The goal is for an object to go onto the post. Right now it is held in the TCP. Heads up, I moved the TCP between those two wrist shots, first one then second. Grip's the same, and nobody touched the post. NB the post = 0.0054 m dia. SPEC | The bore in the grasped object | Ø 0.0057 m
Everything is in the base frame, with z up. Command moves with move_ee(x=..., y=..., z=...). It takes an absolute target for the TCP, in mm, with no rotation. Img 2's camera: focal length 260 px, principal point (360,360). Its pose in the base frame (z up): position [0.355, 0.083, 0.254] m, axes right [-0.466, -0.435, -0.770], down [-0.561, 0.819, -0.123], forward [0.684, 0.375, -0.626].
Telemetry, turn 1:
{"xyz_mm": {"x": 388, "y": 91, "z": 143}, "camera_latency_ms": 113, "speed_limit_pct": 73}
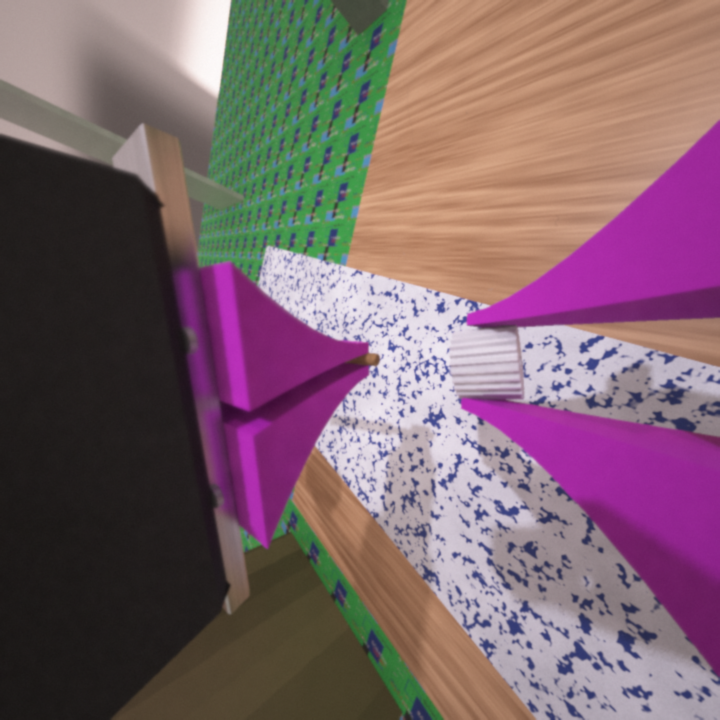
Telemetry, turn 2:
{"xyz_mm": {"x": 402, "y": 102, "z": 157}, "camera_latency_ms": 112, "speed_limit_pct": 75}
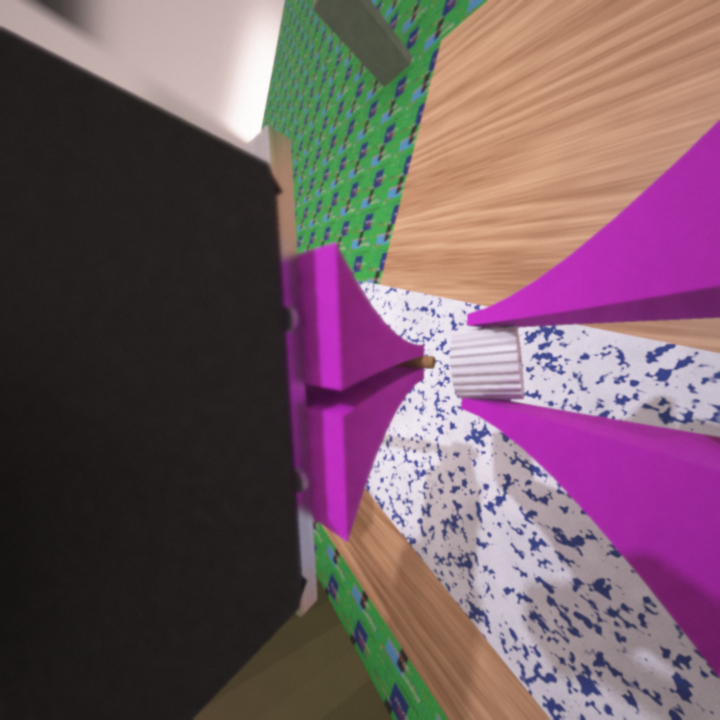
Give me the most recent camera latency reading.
112 ms

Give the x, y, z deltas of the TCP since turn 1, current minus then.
{"x": 14, "y": 11, "z": 14}
